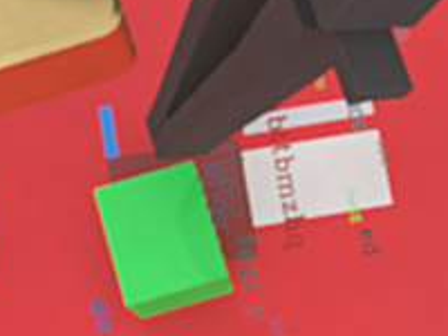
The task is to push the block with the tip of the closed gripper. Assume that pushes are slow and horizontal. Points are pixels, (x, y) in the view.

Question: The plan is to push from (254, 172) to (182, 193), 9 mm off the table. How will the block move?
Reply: It slides, and turns counterclockwise by about 20° (seen from above).
